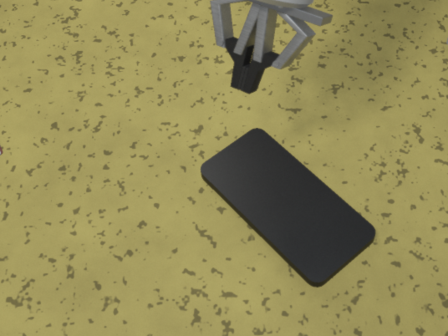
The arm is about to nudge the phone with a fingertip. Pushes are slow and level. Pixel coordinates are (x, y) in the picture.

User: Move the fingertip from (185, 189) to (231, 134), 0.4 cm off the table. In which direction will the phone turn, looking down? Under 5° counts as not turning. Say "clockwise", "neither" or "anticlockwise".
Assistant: clockwise
